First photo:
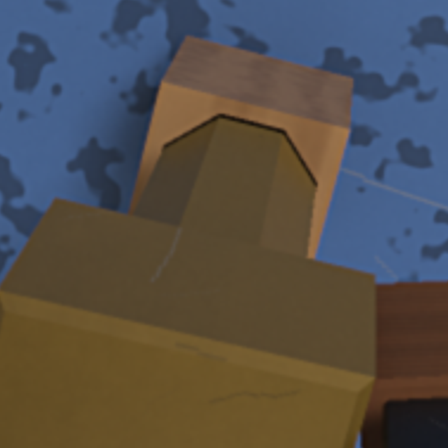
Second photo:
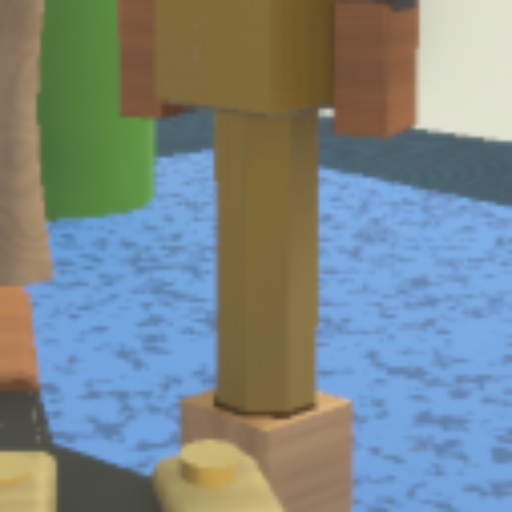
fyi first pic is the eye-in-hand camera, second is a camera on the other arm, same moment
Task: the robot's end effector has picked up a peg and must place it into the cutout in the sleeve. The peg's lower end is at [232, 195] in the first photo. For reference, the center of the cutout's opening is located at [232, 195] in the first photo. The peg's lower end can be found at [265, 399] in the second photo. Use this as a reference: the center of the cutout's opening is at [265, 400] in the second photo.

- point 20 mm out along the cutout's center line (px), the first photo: [217, 248]
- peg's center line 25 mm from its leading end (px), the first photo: [212, 265]
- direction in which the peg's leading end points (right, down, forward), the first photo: [-0.10, -0.22, 0.97]
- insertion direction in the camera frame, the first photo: [-0.10, -0.21, 0.97]
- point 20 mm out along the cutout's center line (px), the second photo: [265, 294]
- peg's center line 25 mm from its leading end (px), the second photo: [265, 266]
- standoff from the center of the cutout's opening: 0 mm
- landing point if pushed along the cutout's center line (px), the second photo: [265, 400]
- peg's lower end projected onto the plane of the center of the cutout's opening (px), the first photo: [233, 195]
